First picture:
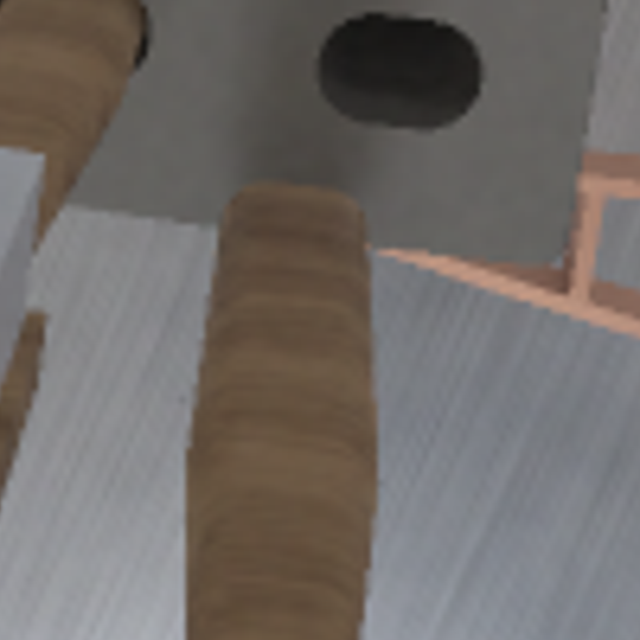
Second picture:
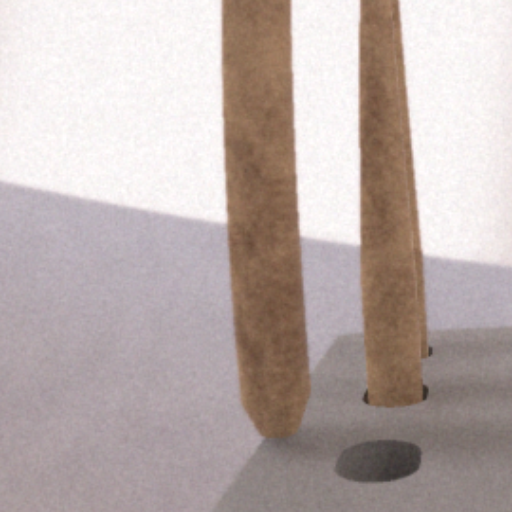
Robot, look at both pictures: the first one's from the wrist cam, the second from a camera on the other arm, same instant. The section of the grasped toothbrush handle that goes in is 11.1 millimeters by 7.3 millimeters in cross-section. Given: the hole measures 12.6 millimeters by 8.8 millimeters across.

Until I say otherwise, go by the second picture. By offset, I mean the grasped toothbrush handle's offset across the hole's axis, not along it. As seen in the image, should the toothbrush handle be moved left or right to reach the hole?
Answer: Right
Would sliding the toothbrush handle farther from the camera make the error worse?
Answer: Yes
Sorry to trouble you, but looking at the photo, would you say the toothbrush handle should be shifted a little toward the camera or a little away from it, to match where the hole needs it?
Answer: toward
